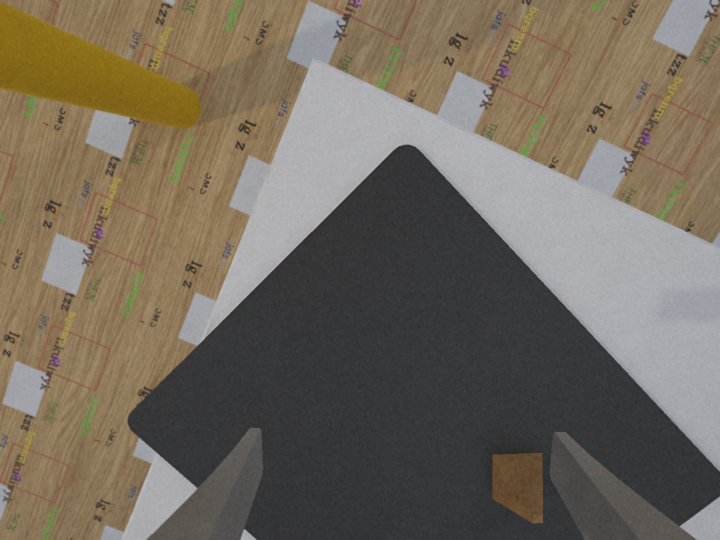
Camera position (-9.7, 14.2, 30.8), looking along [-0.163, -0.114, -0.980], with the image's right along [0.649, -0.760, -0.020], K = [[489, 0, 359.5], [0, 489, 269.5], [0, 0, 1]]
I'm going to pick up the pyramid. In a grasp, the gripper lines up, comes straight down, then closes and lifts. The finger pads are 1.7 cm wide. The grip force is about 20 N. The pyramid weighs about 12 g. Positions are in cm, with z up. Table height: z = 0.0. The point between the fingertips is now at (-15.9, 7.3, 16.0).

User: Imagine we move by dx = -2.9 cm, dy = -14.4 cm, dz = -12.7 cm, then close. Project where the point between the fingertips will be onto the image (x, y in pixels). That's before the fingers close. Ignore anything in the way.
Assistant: (532, 507)

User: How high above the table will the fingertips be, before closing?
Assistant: 3.3 cm

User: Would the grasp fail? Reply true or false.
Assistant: false

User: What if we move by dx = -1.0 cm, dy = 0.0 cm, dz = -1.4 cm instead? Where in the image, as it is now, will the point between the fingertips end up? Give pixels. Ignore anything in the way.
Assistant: (384, 449)

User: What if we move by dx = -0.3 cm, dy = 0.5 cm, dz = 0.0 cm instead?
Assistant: (388, 447)

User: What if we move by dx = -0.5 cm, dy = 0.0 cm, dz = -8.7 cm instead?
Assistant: (387, 361)

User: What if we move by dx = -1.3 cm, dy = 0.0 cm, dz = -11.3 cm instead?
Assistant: (375, 354)

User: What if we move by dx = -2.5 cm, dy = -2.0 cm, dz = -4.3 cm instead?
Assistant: (393, 462)

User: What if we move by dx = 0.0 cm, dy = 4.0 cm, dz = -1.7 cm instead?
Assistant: (317, 357)
